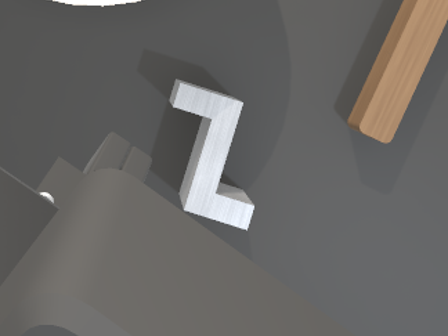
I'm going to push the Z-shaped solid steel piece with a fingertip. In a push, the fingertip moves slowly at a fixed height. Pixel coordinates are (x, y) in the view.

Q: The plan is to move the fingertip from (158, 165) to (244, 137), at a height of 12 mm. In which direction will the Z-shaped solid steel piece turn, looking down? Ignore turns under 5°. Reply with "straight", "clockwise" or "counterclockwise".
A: counterclockwise
